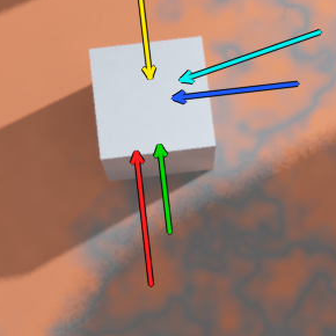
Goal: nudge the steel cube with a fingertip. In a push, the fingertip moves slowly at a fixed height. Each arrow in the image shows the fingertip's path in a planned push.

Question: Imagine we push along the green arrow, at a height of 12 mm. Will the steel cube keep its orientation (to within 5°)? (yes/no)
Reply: yes
